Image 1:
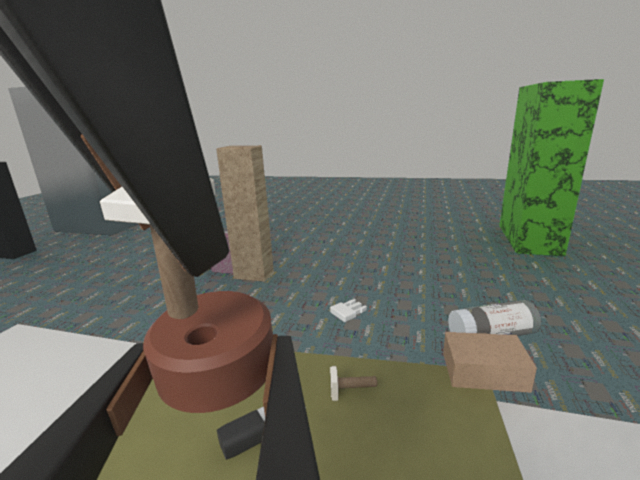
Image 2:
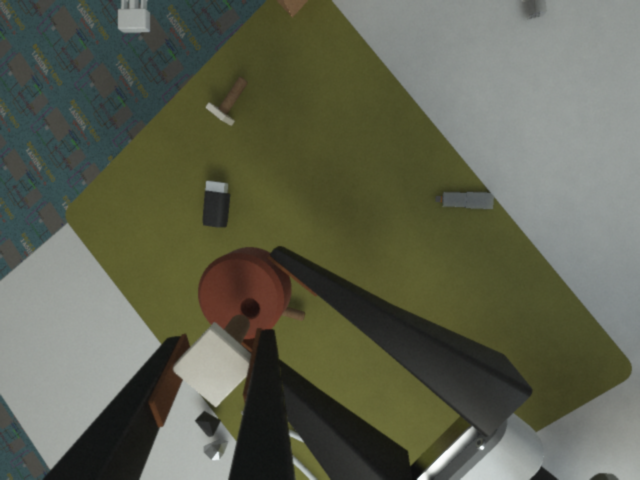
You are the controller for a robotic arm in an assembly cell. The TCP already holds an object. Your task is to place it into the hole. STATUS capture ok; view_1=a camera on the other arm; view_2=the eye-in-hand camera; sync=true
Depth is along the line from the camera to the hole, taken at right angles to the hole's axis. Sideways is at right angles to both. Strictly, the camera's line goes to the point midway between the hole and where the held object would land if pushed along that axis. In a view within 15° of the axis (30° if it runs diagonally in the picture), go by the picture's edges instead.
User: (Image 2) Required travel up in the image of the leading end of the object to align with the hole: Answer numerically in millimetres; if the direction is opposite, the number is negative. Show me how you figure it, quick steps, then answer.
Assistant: Tip at [240, 323], hole at [249, 308]
Gap along the axis ≈ 9.9 mm
Pushed straight in, it lands at [247, 315]
Its miss has a component of 7.2 px down in the image
Scale that way ≈ 2.08 px/mm
Offset = 7.2 / 2.08 = 3.5 mm
So: 3.5

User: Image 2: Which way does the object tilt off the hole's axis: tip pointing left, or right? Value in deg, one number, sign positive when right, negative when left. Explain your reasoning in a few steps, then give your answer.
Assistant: Tip at [240, 323]
30 mm back along its center line: [221, 354]
If it were straight, that would be at [210, 355]
The difference has a component of 10.6 px right
At about 2.73 px/mm, that's 10.6 / 2.73 = 3.9 mm
Its back end leans asin(3.9 / 30) = 7° that way, so its tip points left
So: -7

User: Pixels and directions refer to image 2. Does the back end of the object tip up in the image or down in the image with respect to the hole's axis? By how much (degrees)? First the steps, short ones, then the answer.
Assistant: Tip at [240, 323]
30 mm back along its center line: [221, 354]
If it were straight, that would be at [210, 355]
The difference has a component of 1.7 px up in the image
At about 2.68 px/mm, that's 1.7 / 2.68 = 0.6 mm
Its back end leans asin(0.6 / 30) = 1° that way, so its tip points down in the image
So: up, 1°

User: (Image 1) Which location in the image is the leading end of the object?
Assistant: [183, 311]

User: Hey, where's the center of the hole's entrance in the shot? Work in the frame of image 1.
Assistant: [201, 333]

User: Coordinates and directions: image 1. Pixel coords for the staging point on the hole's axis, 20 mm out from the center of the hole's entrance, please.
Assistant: [189, 280]

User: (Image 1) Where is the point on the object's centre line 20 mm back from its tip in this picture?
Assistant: [173, 256]

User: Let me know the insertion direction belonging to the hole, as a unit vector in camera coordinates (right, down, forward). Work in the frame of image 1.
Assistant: [0.04, 0.91, 0.42]

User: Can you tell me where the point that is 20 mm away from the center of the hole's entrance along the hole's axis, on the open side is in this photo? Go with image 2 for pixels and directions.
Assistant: [233, 324]

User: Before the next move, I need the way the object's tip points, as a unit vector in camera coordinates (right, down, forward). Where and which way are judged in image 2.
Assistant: [-0.01, -0.13, 0.99]

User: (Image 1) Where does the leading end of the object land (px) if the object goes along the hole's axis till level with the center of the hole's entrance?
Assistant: [190, 337]
